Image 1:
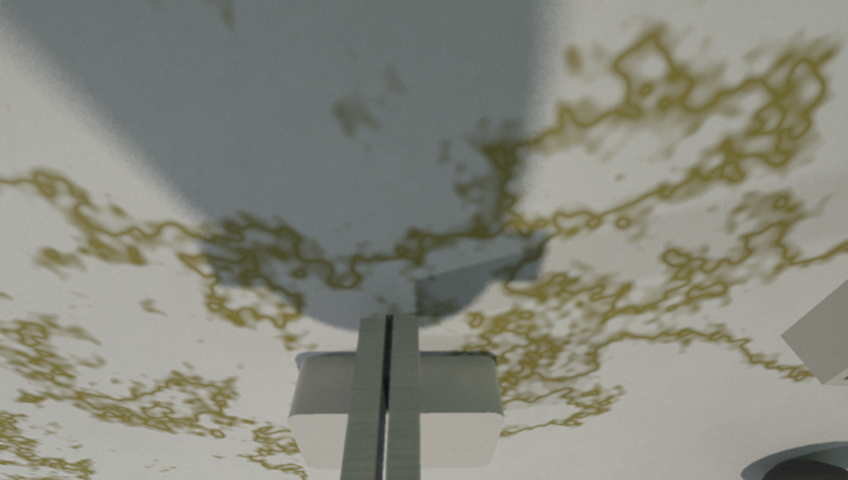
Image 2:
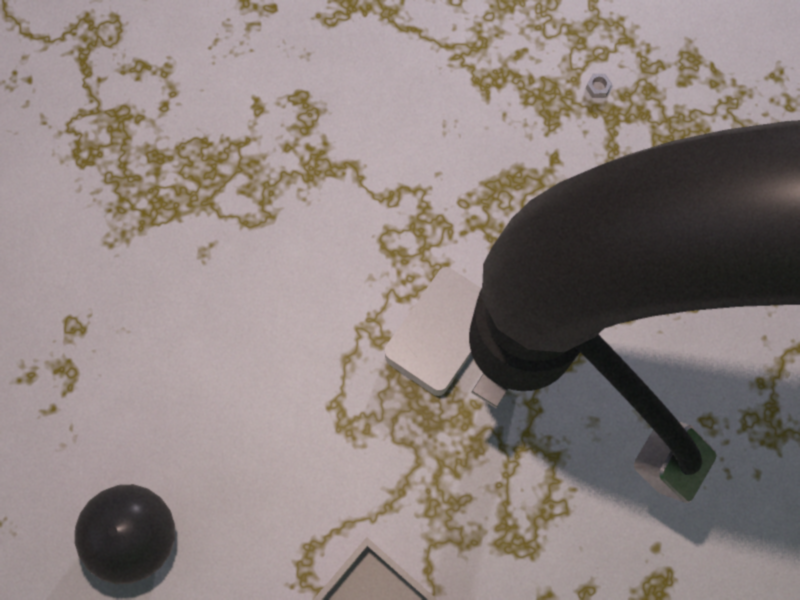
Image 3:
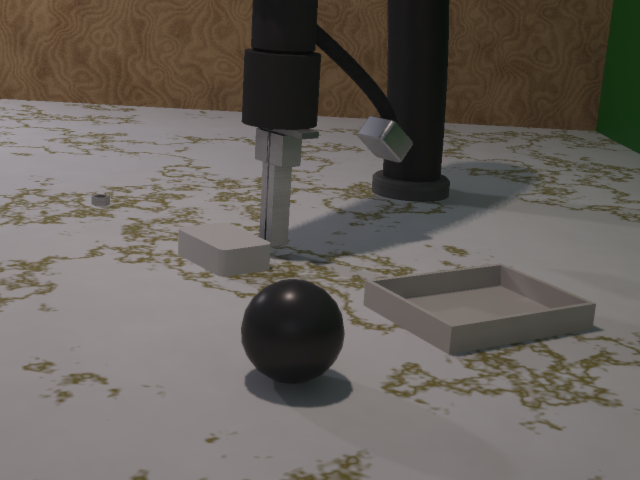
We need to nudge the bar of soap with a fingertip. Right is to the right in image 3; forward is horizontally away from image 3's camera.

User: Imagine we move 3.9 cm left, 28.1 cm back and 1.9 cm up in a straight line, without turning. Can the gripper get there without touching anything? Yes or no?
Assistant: No
